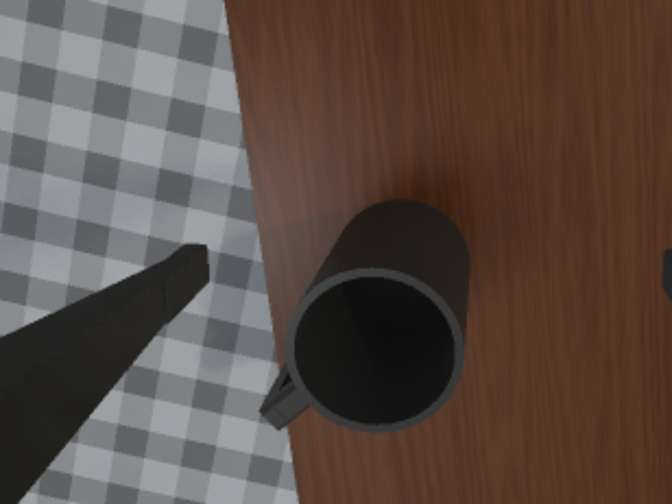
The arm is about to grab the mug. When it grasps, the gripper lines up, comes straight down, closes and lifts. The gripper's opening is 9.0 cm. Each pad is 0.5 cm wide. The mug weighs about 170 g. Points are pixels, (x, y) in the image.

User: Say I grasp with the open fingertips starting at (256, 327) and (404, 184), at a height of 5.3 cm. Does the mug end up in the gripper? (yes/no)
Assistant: no
